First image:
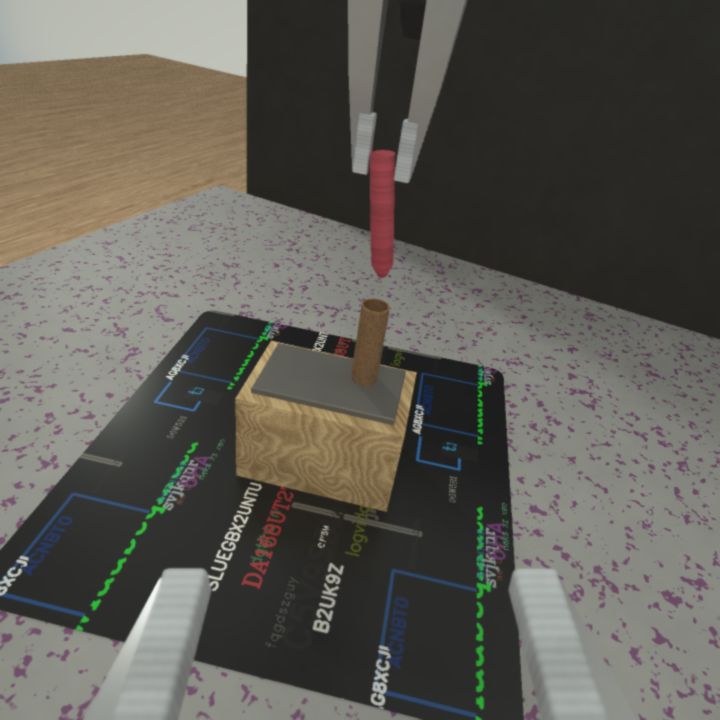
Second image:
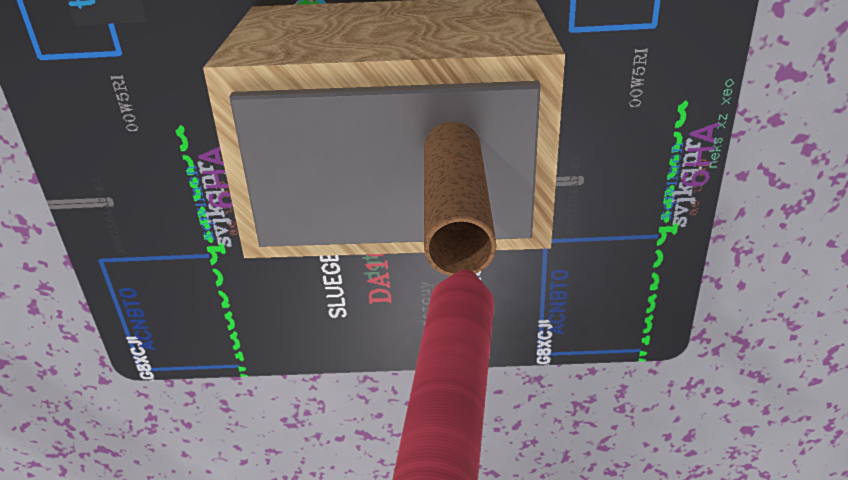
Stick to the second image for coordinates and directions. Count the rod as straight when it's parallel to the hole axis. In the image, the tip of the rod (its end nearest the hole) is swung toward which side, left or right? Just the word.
right
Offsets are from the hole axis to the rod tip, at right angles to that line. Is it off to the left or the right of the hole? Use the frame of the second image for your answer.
right
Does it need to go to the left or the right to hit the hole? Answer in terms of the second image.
left
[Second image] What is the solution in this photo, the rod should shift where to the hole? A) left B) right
A
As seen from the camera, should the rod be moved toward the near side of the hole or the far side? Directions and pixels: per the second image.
far
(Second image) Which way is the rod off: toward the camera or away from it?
Toward the camera, 4.2 mm.
